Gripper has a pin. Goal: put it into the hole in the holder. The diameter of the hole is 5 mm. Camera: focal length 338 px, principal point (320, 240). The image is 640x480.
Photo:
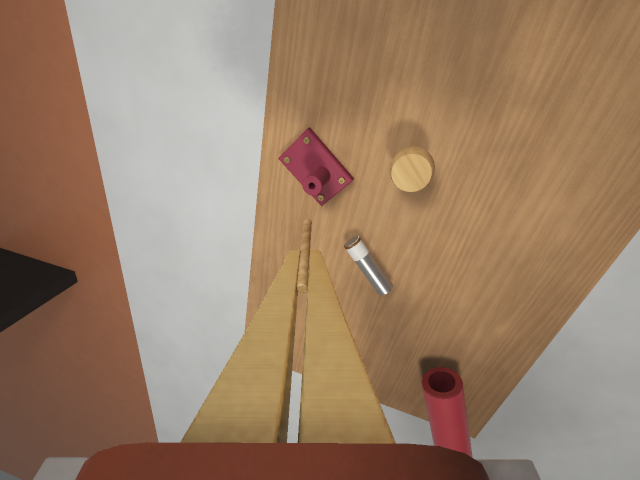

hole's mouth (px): (311, 186)
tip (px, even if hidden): (307, 222)
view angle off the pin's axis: 26.3 degrees
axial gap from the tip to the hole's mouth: 36.6 mm
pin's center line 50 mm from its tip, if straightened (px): (274, 269)
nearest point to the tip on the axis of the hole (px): (292, 207)
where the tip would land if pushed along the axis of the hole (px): (324, 198)

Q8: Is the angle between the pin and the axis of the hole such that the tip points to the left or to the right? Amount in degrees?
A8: left, 15.4 degrees

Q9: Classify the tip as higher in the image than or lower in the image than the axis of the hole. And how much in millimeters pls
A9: lower, 8.1 mm

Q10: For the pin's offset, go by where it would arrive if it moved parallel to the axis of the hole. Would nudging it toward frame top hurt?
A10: No

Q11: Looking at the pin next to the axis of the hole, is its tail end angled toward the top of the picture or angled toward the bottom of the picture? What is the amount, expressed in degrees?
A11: down, 0.2 degrees
